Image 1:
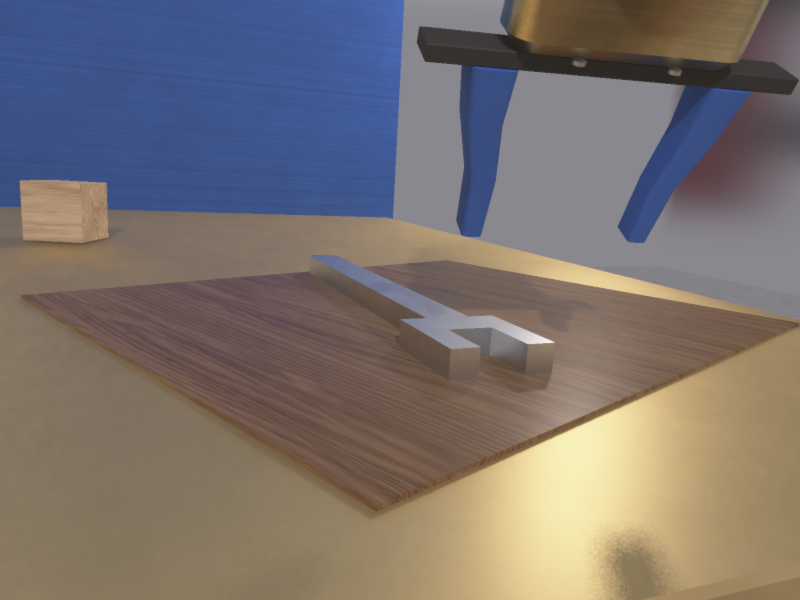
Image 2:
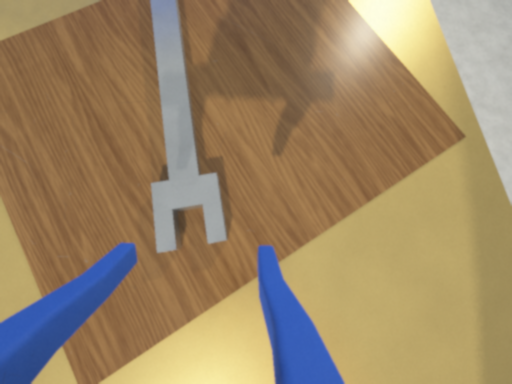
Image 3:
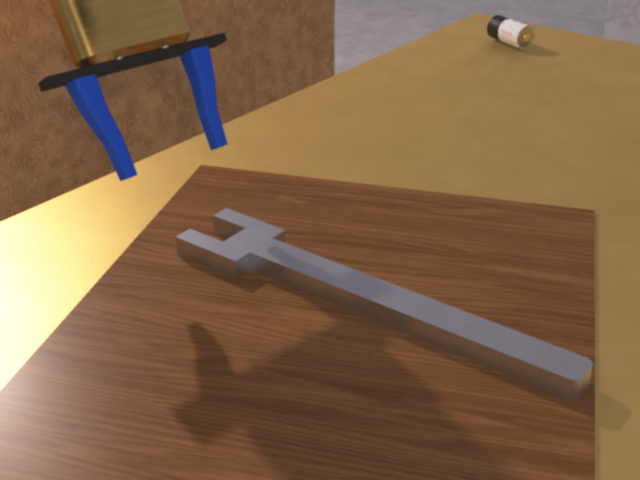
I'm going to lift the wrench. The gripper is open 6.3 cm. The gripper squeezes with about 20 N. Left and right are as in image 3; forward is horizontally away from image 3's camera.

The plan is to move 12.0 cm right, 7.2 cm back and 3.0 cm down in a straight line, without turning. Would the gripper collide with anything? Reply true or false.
false
